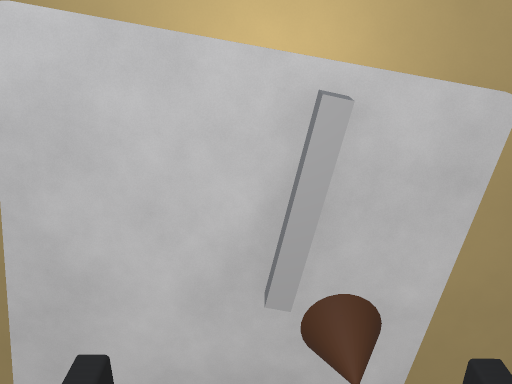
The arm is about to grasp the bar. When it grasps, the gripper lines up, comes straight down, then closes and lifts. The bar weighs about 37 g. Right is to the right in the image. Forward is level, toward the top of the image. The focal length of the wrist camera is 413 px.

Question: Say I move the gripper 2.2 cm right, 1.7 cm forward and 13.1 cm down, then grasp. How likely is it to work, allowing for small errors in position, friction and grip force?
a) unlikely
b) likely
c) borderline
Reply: c

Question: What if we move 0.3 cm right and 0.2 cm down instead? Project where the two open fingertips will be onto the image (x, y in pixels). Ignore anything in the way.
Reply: (126, 373) and (469, 377)

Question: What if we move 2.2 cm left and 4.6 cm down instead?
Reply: (96, 289) and (357, 292)
